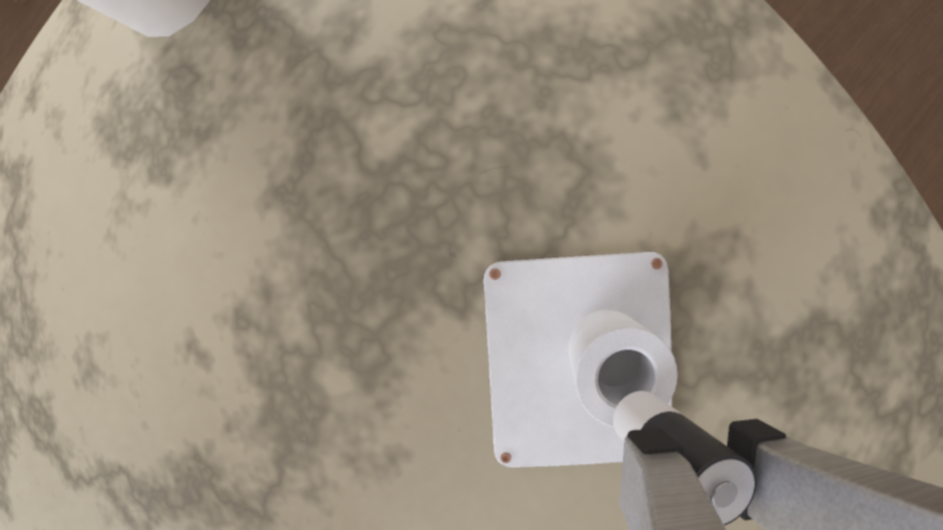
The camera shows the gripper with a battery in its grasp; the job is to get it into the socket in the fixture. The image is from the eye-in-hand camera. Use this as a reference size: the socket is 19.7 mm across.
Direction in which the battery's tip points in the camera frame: [0.00, 0.00, 1.00]
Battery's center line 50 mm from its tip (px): (697, 470)
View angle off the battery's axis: 24 degrees
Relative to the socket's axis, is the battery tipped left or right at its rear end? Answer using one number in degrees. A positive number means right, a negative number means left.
8
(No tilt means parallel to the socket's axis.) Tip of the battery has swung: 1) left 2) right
1
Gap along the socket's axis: 0.0013 m
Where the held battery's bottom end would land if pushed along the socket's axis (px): (638, 415)
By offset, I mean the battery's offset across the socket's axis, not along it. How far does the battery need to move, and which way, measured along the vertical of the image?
13.0 mm toward the top
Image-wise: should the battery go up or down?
Up
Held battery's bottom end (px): (638, 417)
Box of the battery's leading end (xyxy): [613, 390, 663, 442]
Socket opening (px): (627, 378)
